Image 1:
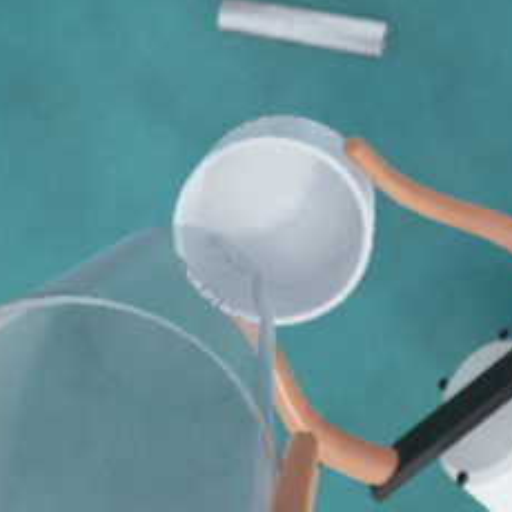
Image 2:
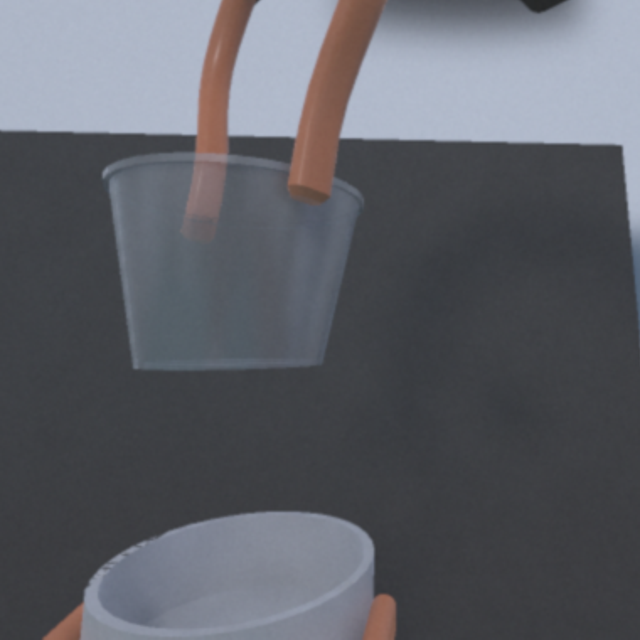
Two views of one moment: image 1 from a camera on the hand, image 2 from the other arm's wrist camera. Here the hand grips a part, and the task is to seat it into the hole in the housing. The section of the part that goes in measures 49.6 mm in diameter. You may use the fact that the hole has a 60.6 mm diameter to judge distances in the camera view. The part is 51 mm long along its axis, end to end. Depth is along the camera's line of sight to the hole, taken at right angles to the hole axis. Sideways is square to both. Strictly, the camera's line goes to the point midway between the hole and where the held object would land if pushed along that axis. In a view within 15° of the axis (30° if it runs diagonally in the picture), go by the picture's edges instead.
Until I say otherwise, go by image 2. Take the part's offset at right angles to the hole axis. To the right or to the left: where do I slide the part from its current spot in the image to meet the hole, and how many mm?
To the right, 5.3 mm
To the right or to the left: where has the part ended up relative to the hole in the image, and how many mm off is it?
To the left, 5.3 mm
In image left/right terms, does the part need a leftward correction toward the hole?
No
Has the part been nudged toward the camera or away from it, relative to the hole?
Away from it
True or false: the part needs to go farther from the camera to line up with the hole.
False
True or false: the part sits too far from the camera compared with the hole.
True
